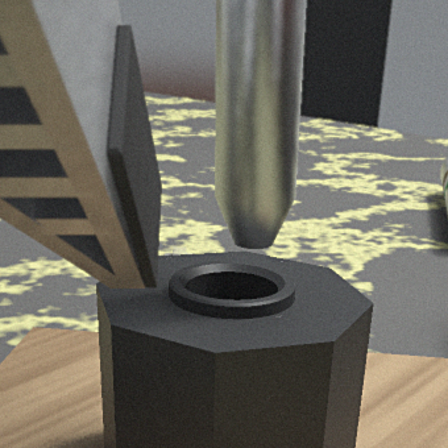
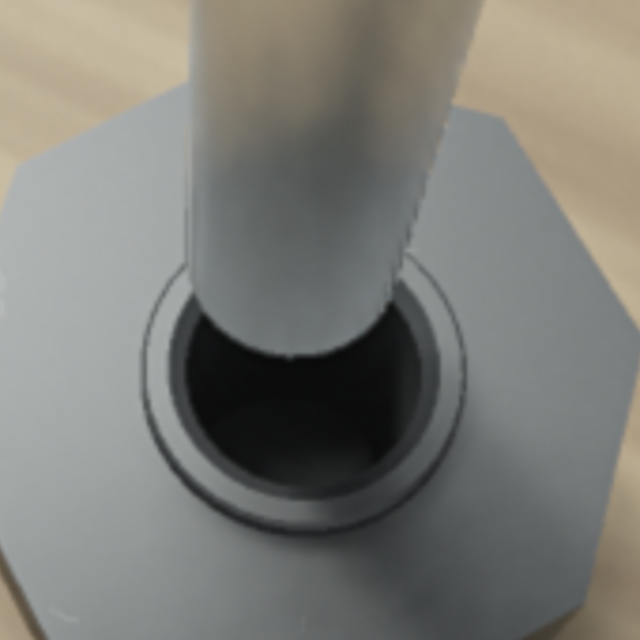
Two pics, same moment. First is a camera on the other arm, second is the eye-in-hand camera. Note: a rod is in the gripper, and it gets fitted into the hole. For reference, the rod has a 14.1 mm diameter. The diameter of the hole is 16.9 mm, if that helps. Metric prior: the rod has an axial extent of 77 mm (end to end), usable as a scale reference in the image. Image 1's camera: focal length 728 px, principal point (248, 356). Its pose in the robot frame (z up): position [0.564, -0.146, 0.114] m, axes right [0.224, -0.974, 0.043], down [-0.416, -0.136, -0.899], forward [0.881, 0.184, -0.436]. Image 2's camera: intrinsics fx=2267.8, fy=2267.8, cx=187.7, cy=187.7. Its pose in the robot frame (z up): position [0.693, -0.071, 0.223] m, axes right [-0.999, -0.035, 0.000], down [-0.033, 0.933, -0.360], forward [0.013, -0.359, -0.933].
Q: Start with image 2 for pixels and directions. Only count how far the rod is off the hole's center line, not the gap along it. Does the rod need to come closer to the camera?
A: Yes.

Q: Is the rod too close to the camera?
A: No.

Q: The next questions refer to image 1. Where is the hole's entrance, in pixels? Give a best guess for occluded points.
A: (232, 280)

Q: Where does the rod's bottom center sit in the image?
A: (253, 243)

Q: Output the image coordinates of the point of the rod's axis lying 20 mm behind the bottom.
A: (257, 127)

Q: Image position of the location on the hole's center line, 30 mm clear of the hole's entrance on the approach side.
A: (238, 108)

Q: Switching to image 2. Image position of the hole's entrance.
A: (303, 366)

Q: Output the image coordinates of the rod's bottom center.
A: (286, 290)

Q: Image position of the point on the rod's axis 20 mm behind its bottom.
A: (302, 189)

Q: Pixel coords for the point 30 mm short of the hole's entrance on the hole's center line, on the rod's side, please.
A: (328, 219)

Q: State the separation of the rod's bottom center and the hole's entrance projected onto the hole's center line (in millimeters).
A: 7

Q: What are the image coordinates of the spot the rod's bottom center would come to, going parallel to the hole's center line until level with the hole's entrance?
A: (282, 321)

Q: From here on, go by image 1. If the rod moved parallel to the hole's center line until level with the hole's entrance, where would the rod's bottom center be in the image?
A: (251, 279)

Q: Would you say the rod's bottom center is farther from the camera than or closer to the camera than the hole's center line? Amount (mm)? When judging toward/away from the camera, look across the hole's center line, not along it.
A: 1 mm farther

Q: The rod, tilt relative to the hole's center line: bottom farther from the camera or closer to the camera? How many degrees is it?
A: 0°
